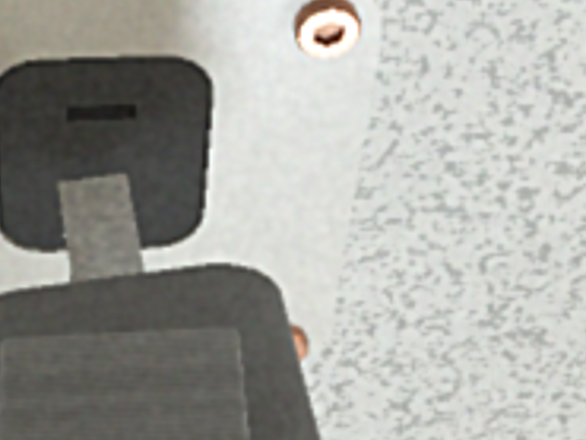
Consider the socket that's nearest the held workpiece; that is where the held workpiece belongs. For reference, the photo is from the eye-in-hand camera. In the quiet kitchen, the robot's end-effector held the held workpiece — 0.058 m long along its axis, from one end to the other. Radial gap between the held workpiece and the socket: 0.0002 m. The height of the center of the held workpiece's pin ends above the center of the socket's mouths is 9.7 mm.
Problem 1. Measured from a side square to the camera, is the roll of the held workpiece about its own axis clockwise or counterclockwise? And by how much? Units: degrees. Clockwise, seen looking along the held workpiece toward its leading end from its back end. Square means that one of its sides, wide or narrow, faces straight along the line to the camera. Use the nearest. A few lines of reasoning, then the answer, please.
Across its leading end, its midline runs from [64, 232] to [130, 223]
Square to the camera, that would run from [64, 233] to [130, 222]
So it's rolled about 2° clockwise
=> 2° clockwise
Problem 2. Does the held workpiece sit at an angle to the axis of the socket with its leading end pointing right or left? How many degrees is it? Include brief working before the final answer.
Leading end at [97, 227]
10 mm back along its center line: [110, 308]
If it were straight, that would be at [103, 308]
The difference has a component of 7.2 px right
At about 11.09 px/mm, that's 7.2 / 11.09 = 0.6 mm
Its back end leans asin(0.6 / 10) = 3° that way, so its leading end points left
=> 3° left
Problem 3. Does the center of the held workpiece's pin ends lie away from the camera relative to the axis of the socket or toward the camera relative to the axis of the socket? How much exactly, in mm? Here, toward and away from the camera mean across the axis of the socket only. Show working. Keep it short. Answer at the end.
Leading end at [97, 227], socket at [100, 159]
Gap along the axis ≈ 9.7 mm
Pushed straight in, it lands at [91, 156]
Its miss has a component of 4.0 px toward the camera
Scale that way ≈ 7.2 px/mm
Offset = 4.0 / 7.2 = 0.6 mm
=> 0.6 mm toward
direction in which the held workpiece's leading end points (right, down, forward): [-0.11, -0.70, 0.70]
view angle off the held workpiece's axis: 47°
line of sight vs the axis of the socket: 44°
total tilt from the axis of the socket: 4°
